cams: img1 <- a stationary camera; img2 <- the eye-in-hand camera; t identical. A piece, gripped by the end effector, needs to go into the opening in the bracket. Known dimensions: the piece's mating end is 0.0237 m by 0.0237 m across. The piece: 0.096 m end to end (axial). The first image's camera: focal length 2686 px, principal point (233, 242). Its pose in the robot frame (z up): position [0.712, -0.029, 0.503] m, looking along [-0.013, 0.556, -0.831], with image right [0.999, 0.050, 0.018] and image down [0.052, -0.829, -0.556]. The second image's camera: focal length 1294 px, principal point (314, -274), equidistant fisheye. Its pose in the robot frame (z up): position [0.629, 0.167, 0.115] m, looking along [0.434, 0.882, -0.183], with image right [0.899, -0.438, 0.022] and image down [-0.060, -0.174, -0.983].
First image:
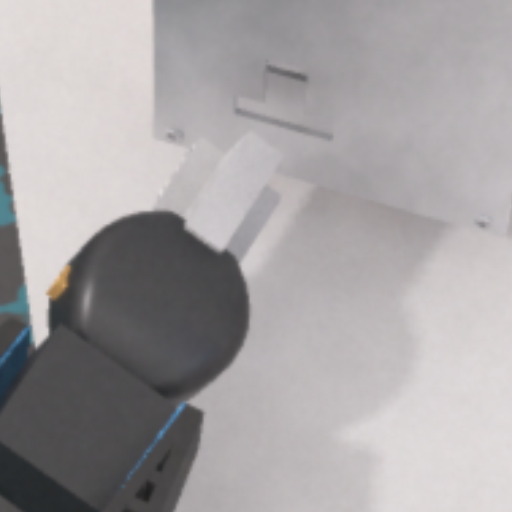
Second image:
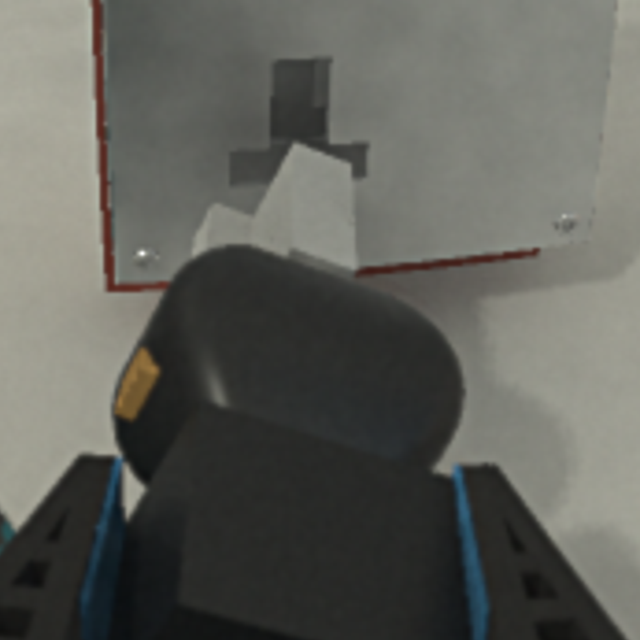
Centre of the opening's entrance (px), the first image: (284, 96)
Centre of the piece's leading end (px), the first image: (249, 159)
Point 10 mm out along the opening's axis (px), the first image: (271, 130)
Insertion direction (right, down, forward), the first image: [0.32, -0.78, 0.53]
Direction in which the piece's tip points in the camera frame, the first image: [0.48, -0.75, 0.46]
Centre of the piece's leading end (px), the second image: (291, 205)
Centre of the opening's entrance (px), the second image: (300, 122)
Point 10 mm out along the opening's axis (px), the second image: (311, 151)
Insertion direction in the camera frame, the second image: [-0.18, -0.18, 0.97]
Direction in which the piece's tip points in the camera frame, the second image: [0.00, -0.22, 0.97]
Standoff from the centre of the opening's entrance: 14.2 mm
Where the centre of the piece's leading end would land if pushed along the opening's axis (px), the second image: (278, 162)
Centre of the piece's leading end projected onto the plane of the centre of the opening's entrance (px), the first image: (268, 112)
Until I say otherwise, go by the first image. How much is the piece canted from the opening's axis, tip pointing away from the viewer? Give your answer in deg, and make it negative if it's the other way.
-4
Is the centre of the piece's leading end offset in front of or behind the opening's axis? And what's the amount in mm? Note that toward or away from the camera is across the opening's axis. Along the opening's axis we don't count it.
Behind, 8.2 mm
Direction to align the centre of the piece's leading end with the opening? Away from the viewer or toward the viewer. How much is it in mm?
Toward, 8.2 mm
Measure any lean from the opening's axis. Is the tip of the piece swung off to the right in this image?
Yes.
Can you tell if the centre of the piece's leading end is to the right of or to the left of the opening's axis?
Left
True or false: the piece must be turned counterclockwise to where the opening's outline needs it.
True
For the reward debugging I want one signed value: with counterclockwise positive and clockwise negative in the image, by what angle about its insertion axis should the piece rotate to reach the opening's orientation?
23°
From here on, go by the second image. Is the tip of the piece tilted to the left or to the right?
The tip is tilted to the right.
